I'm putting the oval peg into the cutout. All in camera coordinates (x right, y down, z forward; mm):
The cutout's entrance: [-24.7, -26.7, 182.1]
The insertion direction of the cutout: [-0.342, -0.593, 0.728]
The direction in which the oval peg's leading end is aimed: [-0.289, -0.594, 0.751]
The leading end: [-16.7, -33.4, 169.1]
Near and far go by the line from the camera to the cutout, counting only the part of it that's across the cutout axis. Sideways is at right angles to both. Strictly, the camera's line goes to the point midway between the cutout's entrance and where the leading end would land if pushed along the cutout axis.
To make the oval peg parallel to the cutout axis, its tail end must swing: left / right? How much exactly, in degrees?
Right, 3°

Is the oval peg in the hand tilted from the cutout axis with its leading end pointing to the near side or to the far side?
Far side

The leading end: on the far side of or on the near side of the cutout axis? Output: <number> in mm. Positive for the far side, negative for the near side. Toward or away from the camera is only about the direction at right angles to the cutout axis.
-10.5

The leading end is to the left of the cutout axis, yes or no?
No
